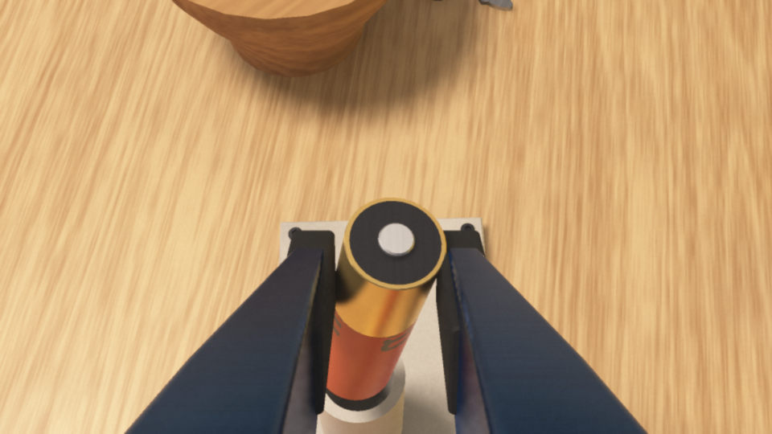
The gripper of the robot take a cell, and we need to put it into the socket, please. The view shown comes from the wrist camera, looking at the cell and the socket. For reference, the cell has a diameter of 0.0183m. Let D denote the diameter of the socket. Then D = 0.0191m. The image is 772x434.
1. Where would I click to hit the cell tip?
[354, 363]
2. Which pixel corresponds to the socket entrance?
[358, 375]
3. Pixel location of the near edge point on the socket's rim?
[361, 411]
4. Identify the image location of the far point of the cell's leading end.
[351, 327]
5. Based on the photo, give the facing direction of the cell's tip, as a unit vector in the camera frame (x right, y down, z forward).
[-0.14, 0.47, 0.87]
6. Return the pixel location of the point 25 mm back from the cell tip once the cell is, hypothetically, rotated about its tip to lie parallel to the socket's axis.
[351, 325]
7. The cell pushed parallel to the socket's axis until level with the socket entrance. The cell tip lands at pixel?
[357, 392]
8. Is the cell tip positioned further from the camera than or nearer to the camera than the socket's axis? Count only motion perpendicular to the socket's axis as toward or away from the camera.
Nearer
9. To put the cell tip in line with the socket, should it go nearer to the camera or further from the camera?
Further
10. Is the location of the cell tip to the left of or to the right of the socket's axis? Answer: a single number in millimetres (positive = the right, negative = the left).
-1
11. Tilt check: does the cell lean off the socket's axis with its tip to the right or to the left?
Left
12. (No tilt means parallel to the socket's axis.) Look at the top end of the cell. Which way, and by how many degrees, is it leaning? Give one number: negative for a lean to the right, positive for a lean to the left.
-8°
